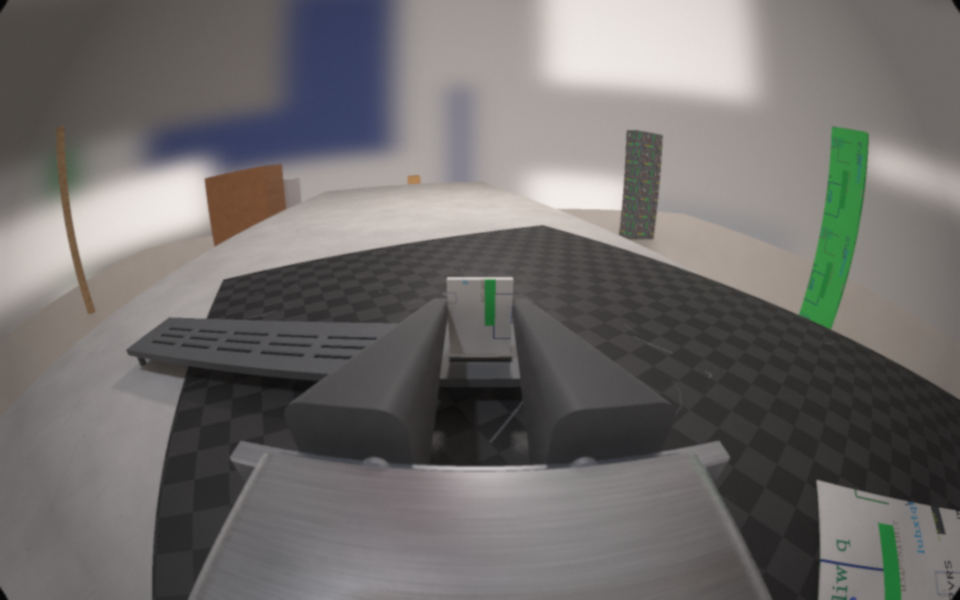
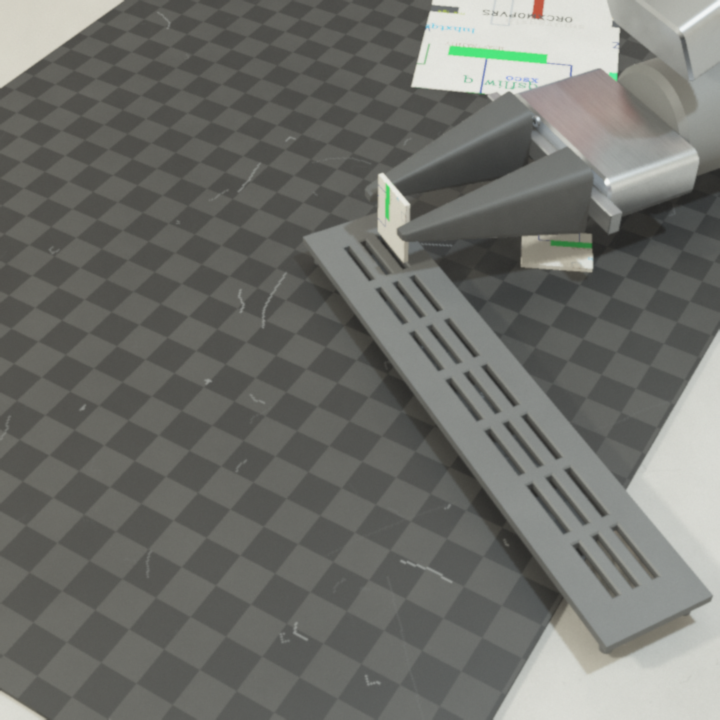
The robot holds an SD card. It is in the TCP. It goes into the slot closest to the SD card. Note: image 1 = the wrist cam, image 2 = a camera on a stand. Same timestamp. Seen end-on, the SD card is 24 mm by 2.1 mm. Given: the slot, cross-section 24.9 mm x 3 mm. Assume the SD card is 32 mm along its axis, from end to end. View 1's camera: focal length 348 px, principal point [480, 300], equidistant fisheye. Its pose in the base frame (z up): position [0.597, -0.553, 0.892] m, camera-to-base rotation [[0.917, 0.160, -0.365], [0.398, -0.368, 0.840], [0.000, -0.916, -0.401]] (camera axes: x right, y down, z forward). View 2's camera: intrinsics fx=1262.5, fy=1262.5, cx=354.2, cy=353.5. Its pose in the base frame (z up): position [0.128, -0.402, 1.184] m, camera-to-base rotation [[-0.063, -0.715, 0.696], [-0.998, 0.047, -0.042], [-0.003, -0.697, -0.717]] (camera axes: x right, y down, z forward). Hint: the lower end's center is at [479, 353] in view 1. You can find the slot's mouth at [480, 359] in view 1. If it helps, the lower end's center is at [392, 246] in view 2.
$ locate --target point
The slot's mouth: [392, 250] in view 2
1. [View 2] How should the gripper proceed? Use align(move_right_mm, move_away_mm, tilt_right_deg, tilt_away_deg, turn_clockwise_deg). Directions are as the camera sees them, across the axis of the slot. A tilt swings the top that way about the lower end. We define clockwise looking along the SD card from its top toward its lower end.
align(0.0, 0.2, 0, 0, 0)
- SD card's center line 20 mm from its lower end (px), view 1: [479, 308]
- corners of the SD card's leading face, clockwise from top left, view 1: [450, 352], [509, 352], [510, 354], [449, 354]
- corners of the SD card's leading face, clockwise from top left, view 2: [377, 231], [382, 229], [407, 261], [403, 263]
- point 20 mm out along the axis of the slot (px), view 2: [393, 215]
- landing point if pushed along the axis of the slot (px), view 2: [392, 251]
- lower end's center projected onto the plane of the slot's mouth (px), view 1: [479, 359]
